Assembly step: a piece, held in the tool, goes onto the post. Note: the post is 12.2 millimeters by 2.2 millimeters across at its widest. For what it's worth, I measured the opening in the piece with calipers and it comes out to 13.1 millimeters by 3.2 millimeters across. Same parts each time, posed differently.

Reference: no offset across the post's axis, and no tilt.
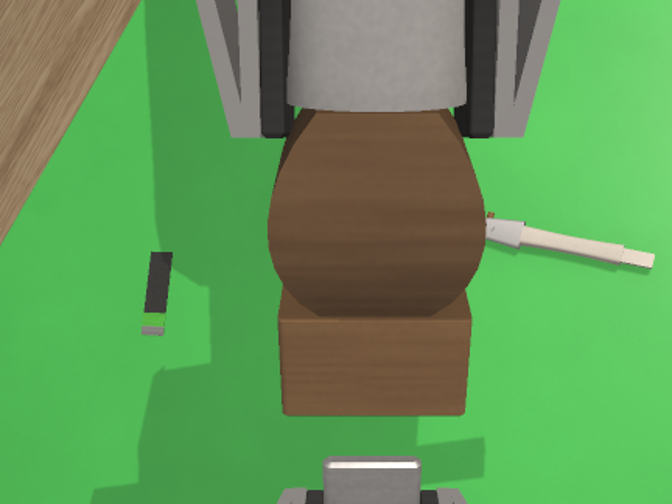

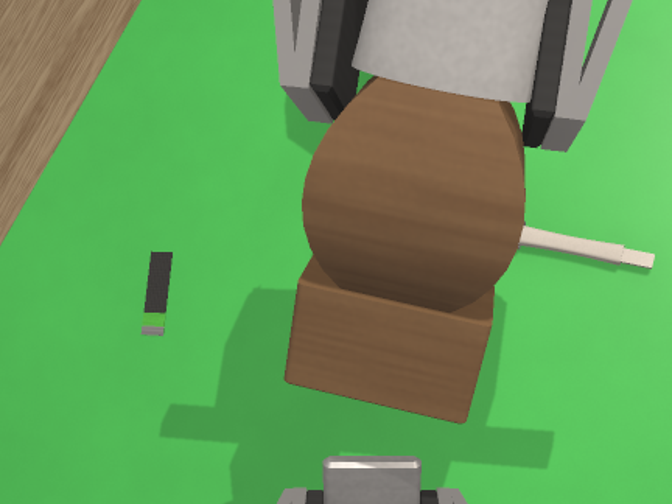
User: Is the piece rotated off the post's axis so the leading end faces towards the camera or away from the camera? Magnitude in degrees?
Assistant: Towards, 2.2°

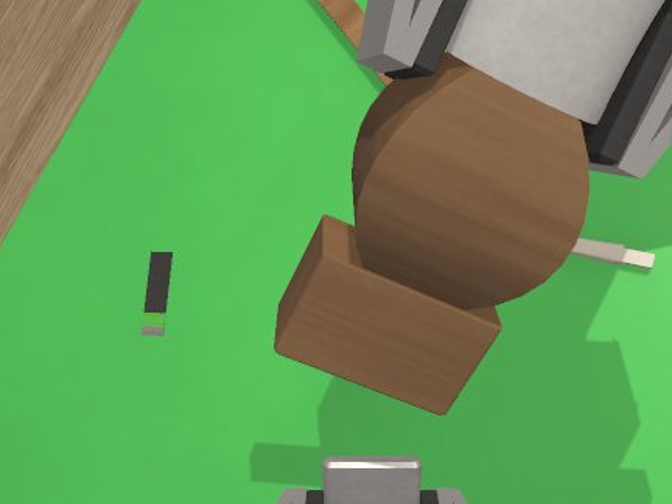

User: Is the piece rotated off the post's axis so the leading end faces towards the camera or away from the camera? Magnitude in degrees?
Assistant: Towards, 1.0°

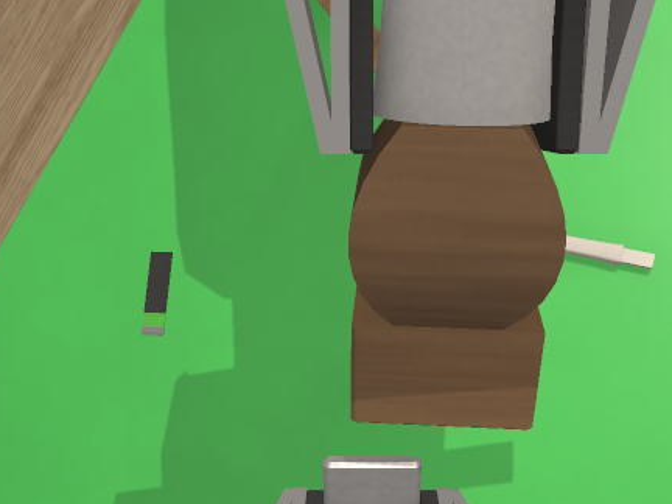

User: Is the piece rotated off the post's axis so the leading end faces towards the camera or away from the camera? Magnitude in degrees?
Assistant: Towards, 0.5°

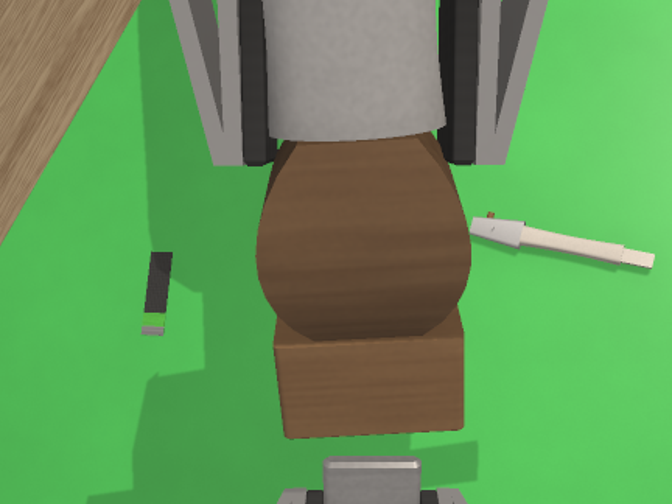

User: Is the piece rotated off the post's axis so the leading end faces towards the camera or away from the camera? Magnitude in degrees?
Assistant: Away, 0.3°

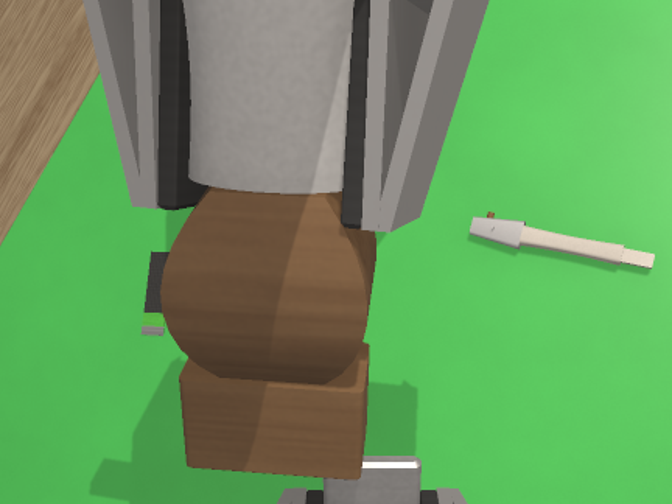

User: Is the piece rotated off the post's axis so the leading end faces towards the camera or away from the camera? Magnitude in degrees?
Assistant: Towards, 0.7°

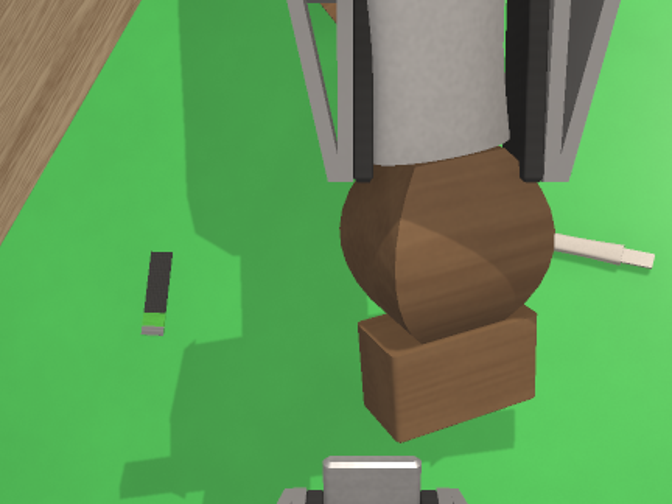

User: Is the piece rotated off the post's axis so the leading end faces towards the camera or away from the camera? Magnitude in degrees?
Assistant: Towards, 2.6°

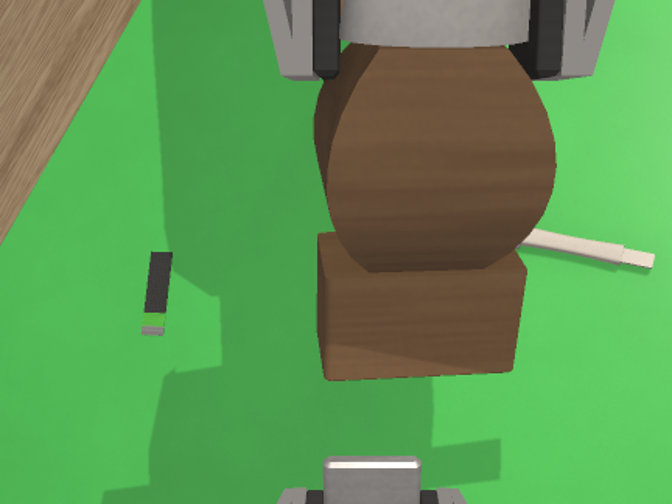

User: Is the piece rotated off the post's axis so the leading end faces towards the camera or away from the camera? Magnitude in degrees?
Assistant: Away, 1.1°
